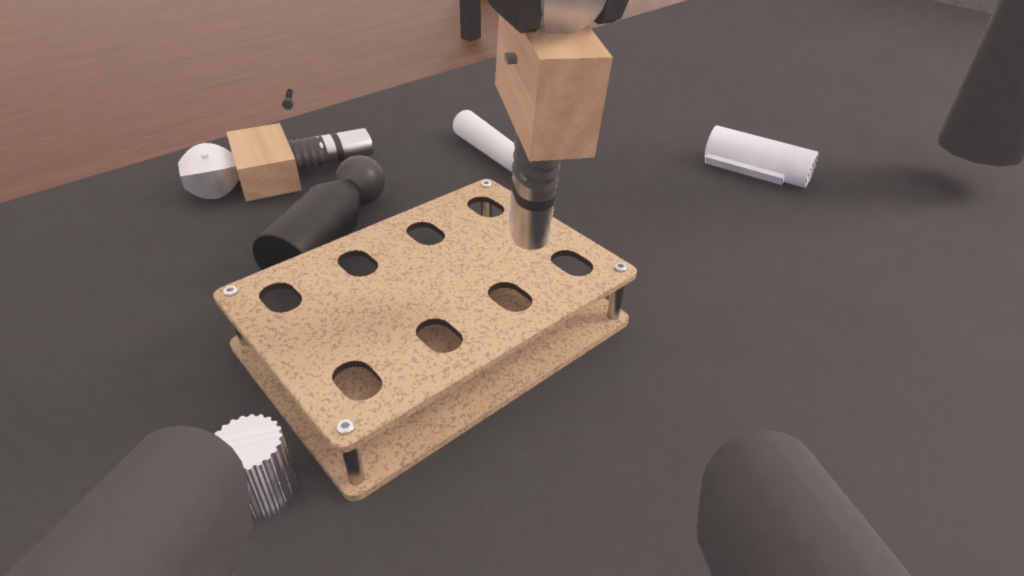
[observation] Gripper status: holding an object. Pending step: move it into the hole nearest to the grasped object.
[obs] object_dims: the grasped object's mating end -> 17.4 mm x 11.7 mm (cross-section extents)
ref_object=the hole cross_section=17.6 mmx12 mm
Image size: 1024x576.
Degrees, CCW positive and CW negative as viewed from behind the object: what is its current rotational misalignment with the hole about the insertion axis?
-28.1°
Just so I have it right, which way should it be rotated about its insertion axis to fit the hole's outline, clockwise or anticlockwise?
Anticlockwise
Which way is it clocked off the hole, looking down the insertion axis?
Clockwise
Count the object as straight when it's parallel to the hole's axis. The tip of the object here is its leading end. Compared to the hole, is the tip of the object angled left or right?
Left.
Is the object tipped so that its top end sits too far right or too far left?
right
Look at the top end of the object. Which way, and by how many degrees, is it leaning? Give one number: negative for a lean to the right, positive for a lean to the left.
-3.3°
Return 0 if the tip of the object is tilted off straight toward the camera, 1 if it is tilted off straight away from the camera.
1
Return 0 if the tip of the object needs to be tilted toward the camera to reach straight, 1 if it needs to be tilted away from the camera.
0
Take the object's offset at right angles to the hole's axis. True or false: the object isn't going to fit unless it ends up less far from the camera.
False
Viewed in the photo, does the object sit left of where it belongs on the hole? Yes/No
No
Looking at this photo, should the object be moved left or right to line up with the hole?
It should be moved left.
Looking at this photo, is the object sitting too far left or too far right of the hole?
It's sitting too far right.
